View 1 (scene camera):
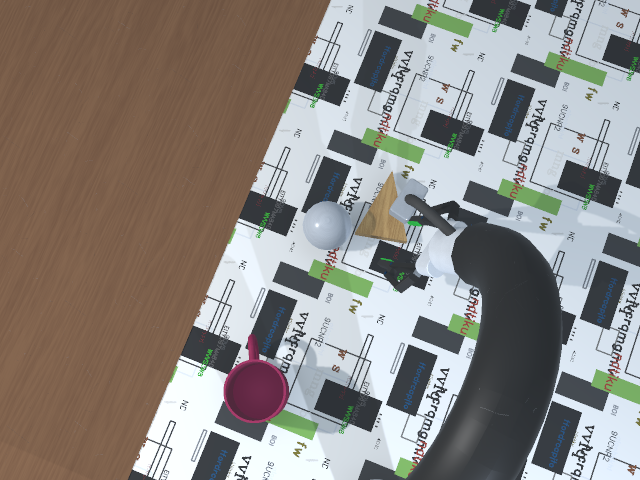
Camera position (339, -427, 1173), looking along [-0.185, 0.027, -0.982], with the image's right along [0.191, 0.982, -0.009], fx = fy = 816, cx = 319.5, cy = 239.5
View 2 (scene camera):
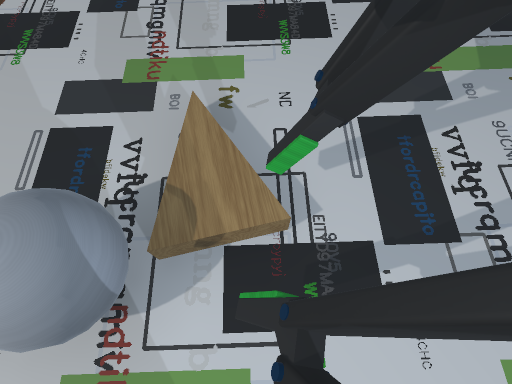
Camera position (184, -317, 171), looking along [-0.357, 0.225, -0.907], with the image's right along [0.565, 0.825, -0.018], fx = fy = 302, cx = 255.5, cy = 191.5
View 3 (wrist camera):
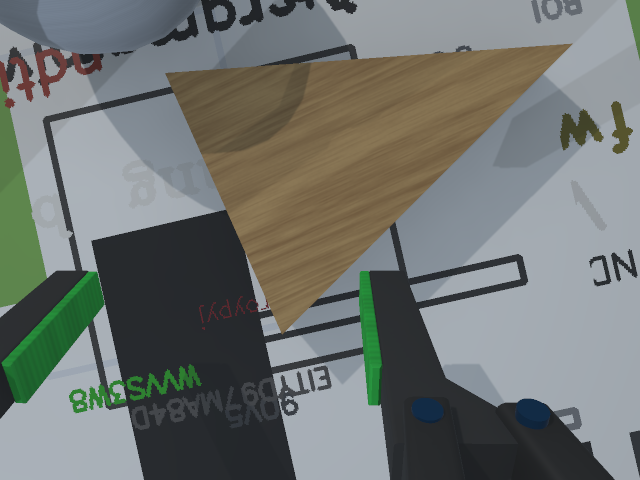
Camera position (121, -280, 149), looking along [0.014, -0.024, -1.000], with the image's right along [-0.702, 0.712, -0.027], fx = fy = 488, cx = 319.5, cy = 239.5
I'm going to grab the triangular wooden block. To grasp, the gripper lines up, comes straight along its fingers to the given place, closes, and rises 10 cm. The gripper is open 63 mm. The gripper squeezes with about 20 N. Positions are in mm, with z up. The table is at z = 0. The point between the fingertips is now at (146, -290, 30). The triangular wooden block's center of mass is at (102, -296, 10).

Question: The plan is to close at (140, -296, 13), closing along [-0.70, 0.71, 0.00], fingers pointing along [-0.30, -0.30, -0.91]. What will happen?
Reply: A finger hits the triangular wooden block on the way in.
